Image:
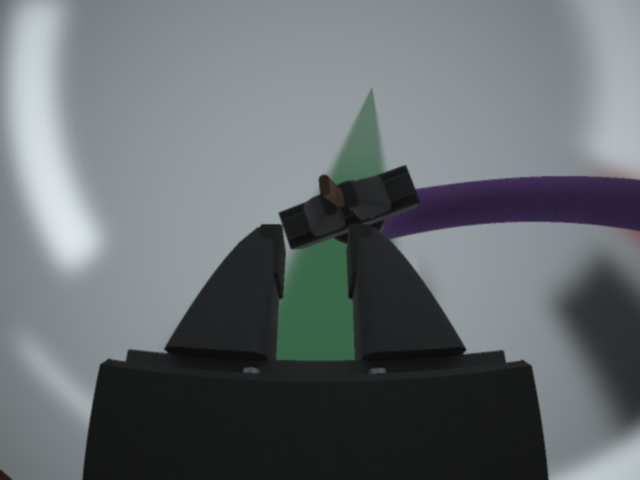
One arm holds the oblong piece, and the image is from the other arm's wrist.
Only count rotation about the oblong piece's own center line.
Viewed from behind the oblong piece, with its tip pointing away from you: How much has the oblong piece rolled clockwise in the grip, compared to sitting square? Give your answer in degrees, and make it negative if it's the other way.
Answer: -14.8
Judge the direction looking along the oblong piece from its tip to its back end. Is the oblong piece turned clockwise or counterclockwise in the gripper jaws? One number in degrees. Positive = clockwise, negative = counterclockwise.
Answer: +14.8
